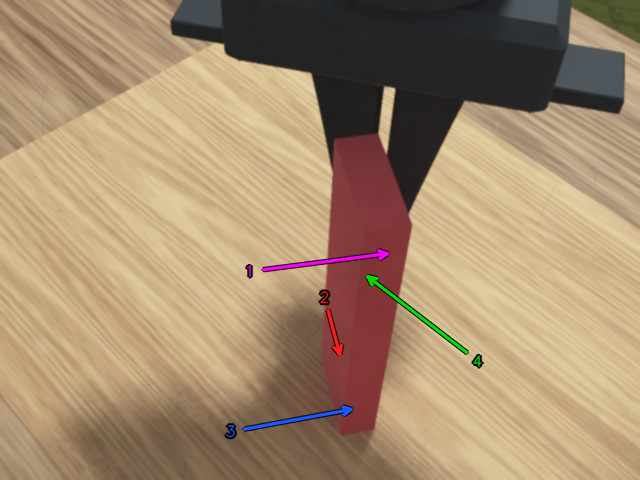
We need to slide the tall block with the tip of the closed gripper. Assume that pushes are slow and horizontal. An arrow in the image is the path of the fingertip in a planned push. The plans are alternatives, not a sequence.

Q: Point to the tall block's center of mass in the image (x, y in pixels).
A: (357, 304)

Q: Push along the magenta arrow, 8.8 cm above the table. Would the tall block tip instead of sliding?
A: Yes

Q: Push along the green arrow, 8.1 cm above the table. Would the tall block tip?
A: Yes
